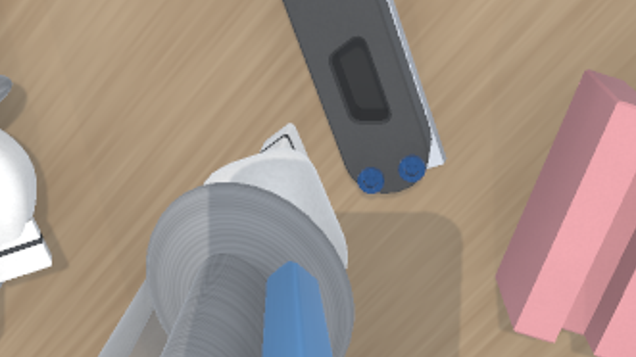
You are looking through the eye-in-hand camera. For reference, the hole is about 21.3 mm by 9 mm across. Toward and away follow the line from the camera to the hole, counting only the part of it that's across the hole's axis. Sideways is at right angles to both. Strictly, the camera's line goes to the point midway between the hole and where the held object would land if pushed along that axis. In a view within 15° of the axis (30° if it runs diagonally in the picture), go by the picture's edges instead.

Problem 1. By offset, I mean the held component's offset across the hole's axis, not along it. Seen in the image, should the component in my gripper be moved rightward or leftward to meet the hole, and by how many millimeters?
Rightward, 5 mm
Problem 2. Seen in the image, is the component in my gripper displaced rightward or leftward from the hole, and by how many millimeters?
Leftward, 5 mm
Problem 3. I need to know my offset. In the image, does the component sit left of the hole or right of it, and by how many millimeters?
Left of it, 5 mm
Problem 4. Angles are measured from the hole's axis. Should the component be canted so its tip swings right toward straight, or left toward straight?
Right
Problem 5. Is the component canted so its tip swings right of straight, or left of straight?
Left
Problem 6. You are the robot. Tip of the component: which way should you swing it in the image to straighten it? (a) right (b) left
a
